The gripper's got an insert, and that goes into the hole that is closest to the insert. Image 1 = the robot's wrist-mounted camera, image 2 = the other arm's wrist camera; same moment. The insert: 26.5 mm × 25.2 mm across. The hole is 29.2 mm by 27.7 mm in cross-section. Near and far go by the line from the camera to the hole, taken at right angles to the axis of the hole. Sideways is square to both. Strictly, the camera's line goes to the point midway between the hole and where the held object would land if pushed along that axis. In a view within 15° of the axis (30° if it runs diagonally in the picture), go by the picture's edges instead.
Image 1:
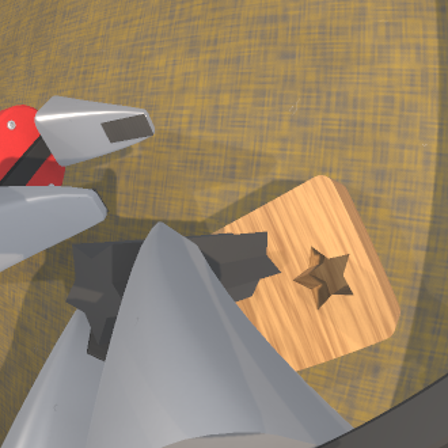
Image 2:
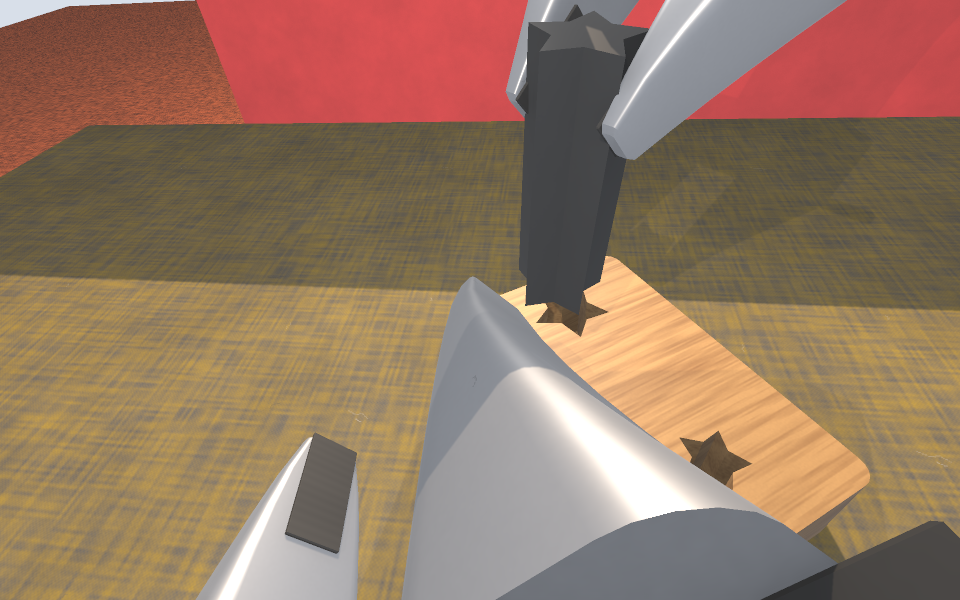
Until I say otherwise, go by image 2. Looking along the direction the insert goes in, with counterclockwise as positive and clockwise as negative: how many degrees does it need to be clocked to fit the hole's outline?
-13°
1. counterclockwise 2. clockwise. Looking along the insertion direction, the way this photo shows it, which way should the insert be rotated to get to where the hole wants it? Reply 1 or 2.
2
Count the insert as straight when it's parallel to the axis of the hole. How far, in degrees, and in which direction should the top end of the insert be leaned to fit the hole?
3° to the left
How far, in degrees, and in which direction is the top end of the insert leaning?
3° to the right
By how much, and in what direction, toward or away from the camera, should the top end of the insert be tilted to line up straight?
5° away from the camera
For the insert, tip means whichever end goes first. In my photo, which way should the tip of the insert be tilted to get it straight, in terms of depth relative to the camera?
Toward the camera
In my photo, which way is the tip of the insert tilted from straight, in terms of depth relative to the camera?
Away from the camera
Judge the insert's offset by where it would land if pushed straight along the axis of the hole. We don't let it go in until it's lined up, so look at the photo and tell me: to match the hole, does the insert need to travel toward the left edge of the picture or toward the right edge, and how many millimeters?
Toward the right edge, 4.9 mm
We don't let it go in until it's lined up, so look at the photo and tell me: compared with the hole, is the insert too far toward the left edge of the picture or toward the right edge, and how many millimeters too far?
Toward the left edge, 4.9 mm
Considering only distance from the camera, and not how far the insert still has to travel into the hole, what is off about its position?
It is too close to the camera
